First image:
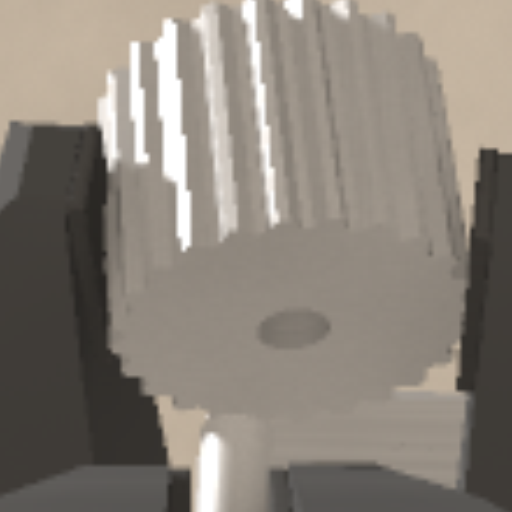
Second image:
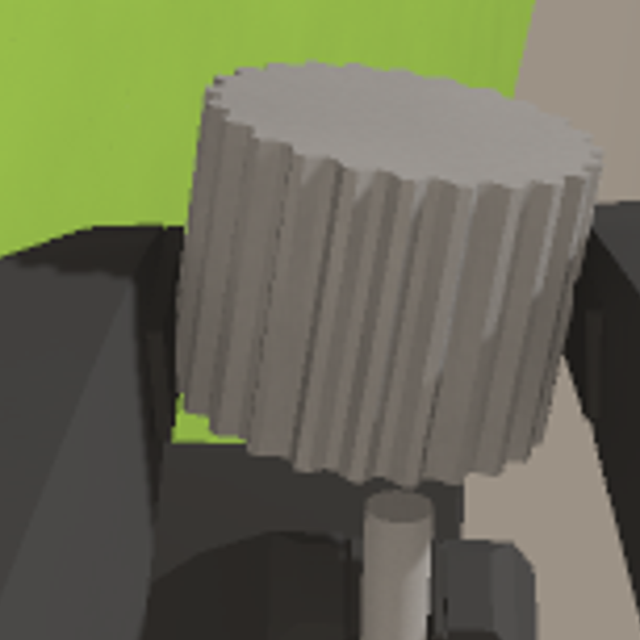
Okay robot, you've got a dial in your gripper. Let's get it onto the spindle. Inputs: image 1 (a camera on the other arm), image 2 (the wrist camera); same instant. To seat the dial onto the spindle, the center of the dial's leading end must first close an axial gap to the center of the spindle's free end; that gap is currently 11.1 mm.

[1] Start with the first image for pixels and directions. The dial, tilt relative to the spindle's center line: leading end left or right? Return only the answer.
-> right
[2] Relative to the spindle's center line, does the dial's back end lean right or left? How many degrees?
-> left, 7.2°
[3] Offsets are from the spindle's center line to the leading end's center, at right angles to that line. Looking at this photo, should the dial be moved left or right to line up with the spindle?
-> It should be moved left.
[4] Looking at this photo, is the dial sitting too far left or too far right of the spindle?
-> It's sitting too far right.
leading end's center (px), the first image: (293, 329)
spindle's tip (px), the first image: (236, 432)
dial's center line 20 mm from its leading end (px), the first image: (271, 132)
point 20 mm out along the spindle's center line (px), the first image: (248, 219)
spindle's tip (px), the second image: (399, 506)
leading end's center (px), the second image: (356, 394)
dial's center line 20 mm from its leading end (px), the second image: (400, 147)
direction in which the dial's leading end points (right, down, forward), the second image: [-0.16, 0.92, 0.35]
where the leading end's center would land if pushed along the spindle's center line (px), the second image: (352, 521)
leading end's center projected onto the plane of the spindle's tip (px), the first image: (288, 451)
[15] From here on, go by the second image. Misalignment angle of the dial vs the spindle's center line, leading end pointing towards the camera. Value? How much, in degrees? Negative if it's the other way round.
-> 0.6
